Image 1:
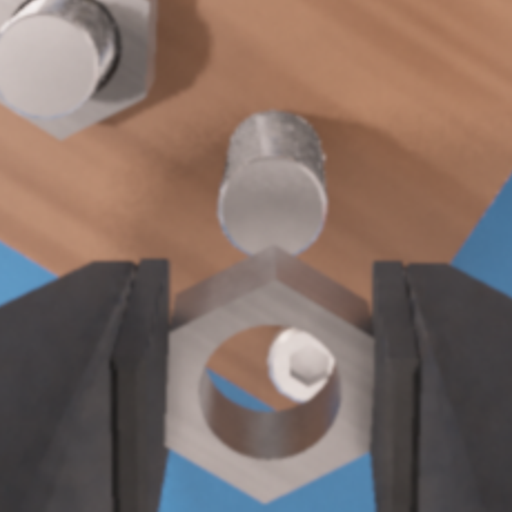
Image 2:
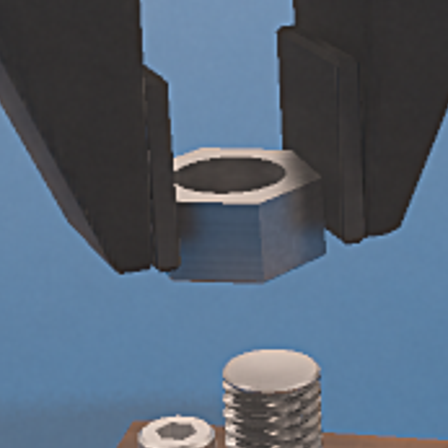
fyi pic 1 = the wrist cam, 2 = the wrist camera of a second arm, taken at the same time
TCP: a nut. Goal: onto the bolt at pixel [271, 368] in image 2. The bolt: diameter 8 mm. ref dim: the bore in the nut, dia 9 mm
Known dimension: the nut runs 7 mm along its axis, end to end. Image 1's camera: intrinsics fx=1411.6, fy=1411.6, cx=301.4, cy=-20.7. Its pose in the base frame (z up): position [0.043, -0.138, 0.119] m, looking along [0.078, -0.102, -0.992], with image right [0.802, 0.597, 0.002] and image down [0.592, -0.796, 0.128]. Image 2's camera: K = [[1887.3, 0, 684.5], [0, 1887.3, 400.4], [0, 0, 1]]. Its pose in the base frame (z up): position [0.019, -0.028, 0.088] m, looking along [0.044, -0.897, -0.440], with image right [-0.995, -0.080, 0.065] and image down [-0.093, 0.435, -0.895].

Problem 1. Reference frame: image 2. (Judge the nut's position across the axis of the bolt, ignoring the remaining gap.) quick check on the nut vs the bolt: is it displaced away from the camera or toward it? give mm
away from the camera, 7 mm
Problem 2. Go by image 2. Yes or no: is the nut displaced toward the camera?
No
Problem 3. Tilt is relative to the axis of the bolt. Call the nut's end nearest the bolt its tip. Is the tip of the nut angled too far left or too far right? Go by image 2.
Too far right
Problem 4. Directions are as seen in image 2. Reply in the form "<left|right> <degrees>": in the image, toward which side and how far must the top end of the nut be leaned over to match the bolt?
right 2
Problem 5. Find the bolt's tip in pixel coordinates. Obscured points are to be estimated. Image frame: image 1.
(272, 209)
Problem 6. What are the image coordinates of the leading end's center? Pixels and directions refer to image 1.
(269, 348)
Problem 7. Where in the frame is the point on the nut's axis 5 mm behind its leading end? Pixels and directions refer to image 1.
(270, 380)
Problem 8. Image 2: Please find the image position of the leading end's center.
(236, 253)
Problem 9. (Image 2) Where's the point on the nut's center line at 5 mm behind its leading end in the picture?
(231, 195)
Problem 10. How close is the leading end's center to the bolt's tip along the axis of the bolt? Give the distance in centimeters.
0.7 cm
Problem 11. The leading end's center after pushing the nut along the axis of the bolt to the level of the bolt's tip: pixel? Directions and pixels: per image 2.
(239, 332)
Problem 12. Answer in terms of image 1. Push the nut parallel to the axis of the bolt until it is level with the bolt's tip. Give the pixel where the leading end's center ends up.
(271, 310)
